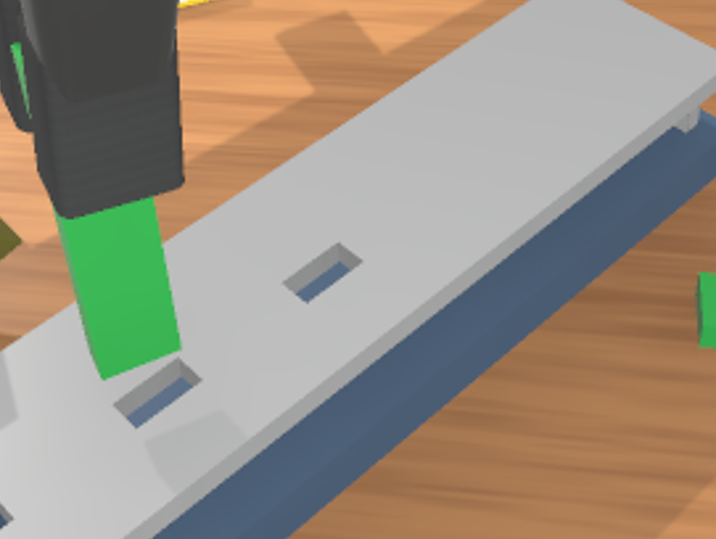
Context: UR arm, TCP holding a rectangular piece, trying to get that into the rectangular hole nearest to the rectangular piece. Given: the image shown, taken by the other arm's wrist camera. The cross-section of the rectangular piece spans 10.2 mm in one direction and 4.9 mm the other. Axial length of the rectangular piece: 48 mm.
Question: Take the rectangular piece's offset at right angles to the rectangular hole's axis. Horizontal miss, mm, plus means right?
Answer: -1.5 mm

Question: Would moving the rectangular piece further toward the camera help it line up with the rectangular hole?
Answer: Yes

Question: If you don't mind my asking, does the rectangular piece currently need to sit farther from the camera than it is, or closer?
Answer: closer

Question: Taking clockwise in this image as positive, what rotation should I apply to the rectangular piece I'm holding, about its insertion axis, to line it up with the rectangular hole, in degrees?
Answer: -17°
